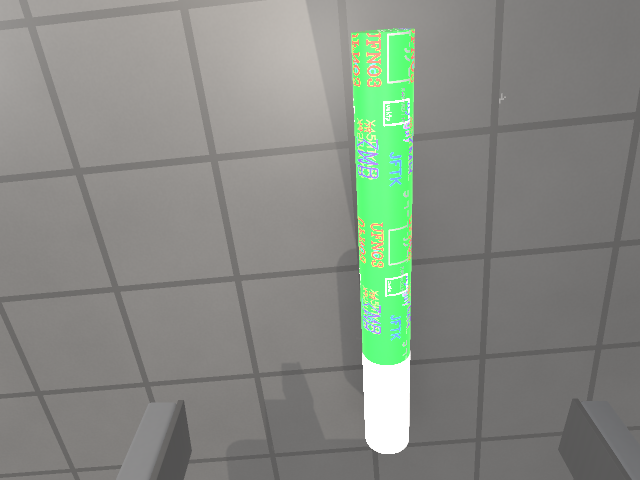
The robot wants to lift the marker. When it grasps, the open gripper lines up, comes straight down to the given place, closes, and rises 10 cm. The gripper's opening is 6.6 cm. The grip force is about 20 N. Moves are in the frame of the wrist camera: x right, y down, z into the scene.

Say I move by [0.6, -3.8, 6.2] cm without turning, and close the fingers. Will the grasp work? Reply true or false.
true

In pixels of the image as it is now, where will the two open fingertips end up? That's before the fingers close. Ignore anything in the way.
[262, 222] and [480, 221]

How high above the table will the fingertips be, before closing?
0.7 cm

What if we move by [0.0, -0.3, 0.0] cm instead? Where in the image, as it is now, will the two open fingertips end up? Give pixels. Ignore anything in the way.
[188, 407] and [564, 406]

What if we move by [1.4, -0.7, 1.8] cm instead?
[275, 362] and [587, 361]

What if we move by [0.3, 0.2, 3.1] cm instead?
[234, 382] and [509, 381]

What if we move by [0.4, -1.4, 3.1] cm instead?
[240, 316] and [516, 315]

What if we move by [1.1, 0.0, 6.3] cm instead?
[279, 347] and [497, 346]
